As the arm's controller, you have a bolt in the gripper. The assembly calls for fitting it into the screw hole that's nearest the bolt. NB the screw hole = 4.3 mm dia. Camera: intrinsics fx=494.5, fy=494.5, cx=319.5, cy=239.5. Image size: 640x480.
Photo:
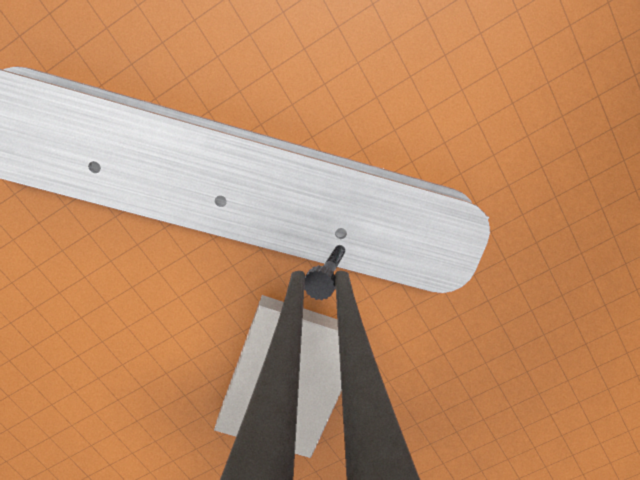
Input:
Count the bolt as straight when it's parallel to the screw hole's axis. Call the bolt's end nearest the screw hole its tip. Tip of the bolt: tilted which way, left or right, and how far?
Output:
15° to the right
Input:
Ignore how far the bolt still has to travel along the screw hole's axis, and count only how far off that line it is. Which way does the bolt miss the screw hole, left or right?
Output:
left
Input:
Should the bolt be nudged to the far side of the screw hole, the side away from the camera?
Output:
No
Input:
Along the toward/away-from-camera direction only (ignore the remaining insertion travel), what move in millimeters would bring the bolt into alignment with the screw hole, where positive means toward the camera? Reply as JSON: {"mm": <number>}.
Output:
{"mm": 2.3}
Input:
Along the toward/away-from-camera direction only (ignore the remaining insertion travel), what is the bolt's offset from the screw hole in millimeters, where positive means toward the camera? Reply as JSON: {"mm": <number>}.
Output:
{"mm": -2.3}
